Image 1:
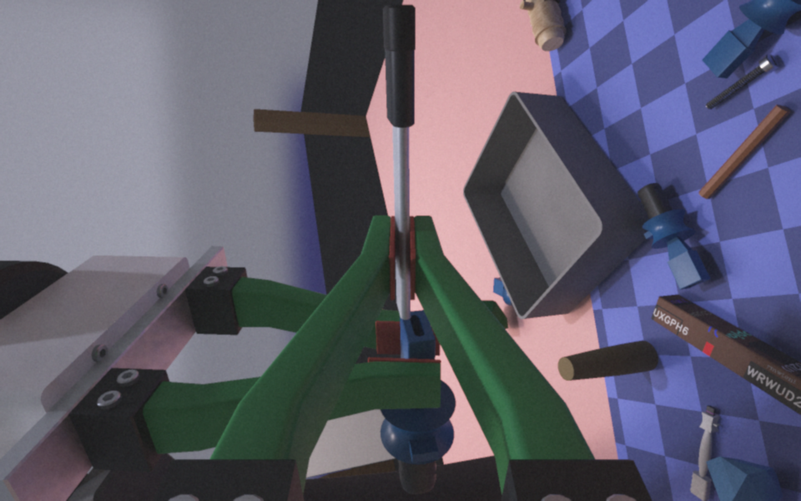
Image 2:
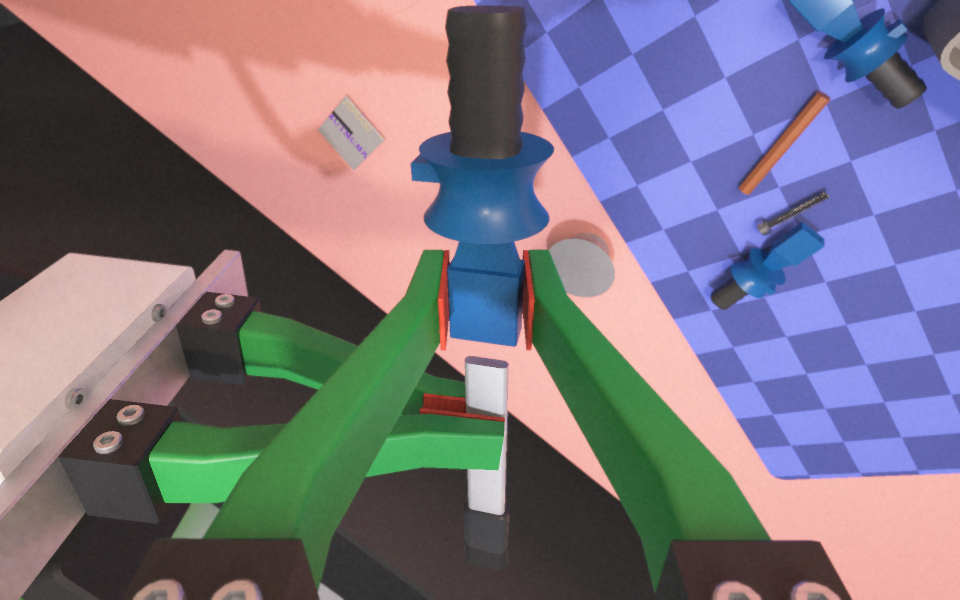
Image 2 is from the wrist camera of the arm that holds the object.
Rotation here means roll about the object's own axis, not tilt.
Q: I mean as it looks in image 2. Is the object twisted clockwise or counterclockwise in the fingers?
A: clockwise
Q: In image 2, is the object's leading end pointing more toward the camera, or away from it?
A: away
